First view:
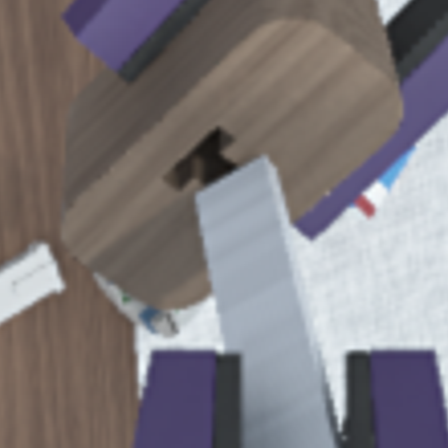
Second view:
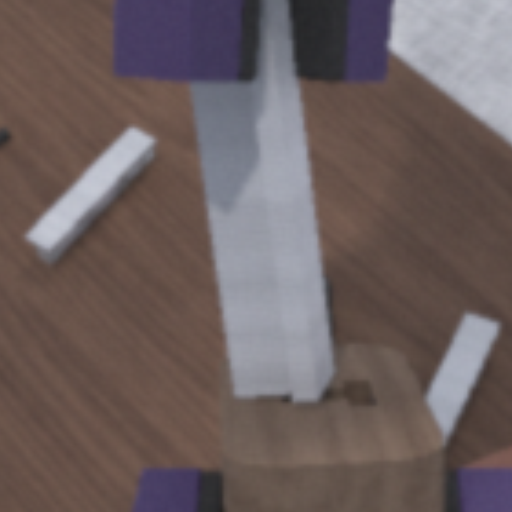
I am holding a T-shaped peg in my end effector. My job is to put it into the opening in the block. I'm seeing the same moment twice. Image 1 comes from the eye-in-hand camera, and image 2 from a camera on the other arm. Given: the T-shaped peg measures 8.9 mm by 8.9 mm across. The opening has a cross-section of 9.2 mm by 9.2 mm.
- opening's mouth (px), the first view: (219, 174)
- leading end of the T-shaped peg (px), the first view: (250, 200)
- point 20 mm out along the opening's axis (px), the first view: (228, 289)
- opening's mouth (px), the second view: (327, 393)
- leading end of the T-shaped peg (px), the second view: (282, 388)
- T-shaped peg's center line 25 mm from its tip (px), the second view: (249, 142)
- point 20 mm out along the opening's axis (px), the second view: (322, 196)
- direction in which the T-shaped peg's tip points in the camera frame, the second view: [0.12, 0.91, 0.40]
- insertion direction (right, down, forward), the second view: [0.02, 0.92, 0.38]
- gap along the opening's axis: 0.9 mm
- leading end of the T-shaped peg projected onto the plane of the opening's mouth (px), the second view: (283, 396)
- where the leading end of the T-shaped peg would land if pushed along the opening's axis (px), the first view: (250, 196)
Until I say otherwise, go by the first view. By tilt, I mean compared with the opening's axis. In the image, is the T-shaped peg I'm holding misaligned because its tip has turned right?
No
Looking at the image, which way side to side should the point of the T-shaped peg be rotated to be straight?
Right
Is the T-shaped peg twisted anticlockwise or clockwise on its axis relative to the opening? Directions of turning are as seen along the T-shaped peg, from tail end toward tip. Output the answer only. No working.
clockwise
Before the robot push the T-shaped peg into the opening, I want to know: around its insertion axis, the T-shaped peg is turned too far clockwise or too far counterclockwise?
Too far clockwise
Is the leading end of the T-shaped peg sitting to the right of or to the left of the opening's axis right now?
right
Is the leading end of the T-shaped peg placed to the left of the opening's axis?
no
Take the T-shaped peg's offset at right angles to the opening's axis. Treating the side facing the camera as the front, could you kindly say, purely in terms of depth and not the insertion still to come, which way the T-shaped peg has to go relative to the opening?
Toward the front
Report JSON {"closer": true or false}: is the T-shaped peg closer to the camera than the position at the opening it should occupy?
{"closer": false}
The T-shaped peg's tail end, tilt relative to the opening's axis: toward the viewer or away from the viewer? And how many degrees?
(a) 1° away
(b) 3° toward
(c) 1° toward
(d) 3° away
d
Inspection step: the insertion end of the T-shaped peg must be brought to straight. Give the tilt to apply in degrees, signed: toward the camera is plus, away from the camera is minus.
-3°
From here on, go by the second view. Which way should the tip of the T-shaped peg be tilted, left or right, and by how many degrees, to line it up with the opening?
Left, 5 degrees
